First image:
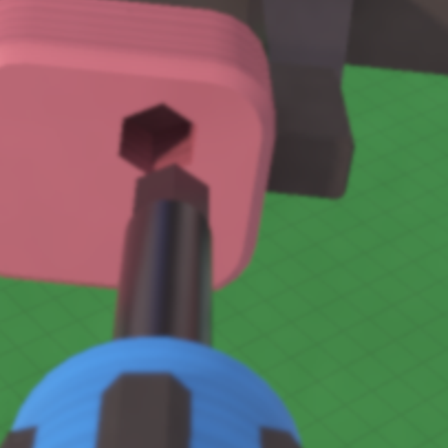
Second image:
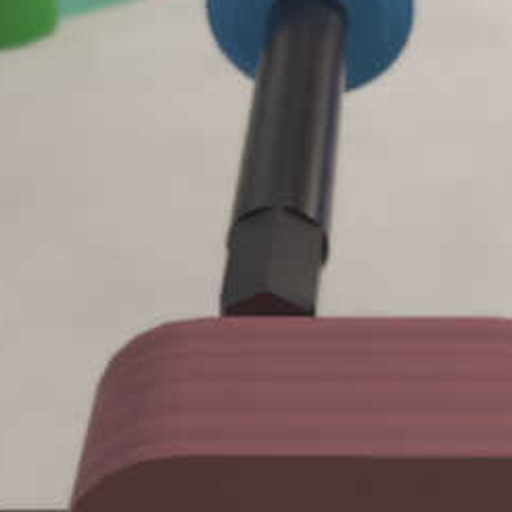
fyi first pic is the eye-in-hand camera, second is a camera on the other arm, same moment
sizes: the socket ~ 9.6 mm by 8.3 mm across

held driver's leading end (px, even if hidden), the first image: (170, 199)
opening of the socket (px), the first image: (157, 140)
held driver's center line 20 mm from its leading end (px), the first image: (165, 285)
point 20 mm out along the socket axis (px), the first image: (158, 235)
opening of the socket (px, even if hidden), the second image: (279, 413)
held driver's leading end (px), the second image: (267, 327)
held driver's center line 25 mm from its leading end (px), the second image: (291, 146)
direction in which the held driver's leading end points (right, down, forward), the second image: [-0.06, 0.55, -0.83]
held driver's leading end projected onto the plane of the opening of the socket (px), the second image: (259, 420)
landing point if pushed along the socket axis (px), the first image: (169, 147)
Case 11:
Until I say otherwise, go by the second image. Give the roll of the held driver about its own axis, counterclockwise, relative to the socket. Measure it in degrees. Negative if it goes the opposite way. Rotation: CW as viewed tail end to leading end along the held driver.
+1.2
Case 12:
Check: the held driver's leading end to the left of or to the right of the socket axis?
left
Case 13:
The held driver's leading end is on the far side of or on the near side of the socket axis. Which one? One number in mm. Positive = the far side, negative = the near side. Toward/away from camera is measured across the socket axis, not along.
+1
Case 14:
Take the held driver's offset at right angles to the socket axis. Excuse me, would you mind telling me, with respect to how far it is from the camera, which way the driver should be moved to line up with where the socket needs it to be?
Nearer the camera
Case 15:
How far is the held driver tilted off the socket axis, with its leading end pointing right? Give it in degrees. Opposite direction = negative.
-2.1
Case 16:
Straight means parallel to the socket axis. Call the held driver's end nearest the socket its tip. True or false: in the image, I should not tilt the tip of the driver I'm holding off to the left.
True
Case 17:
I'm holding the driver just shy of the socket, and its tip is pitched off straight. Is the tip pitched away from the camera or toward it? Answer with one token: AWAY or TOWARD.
AWAY
